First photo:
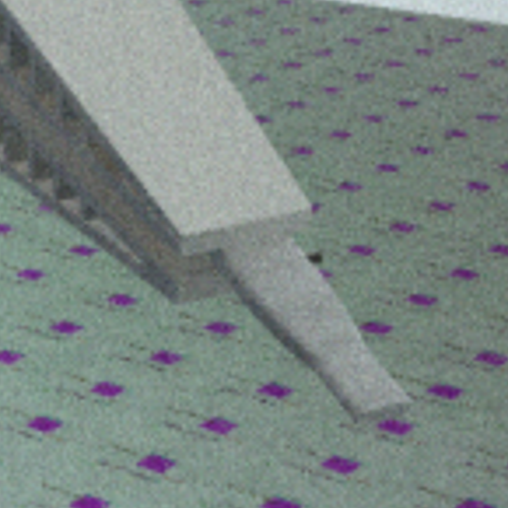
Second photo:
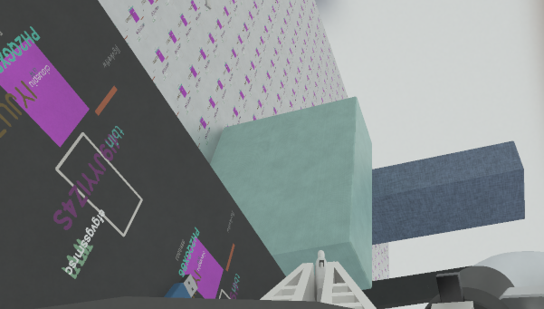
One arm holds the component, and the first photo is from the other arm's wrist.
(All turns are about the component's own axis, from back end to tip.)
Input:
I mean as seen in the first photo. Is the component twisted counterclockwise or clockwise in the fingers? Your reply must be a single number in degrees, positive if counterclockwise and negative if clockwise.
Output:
5
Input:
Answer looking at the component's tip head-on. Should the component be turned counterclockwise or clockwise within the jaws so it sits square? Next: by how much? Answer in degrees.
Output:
Clockwise, 5 degrees
